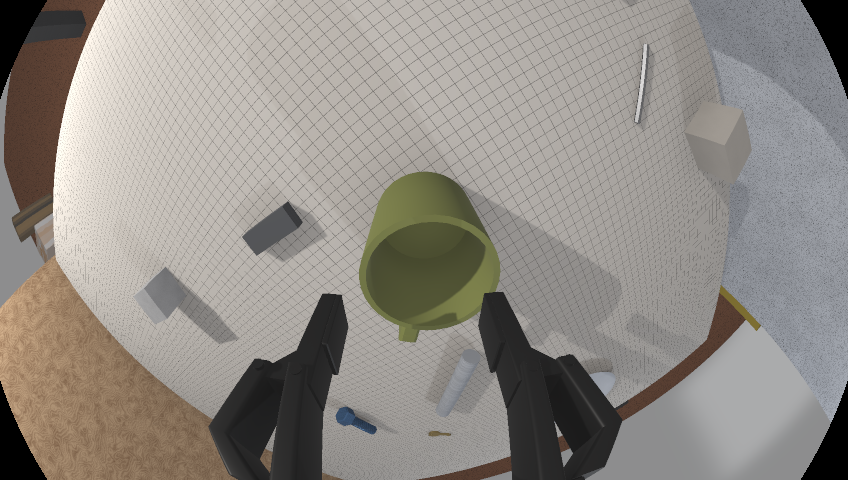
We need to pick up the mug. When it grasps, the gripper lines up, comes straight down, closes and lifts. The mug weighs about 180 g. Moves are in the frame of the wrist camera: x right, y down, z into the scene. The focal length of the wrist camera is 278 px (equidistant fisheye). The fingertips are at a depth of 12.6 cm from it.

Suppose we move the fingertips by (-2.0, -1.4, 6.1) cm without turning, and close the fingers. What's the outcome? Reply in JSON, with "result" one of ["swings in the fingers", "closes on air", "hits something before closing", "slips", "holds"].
{"result": "hits something before closing"}

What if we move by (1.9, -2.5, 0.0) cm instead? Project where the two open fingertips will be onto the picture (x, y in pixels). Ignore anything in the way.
(383, 258) and (519, 256)

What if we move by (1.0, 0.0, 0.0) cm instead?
(365, 312) and (500, 309)
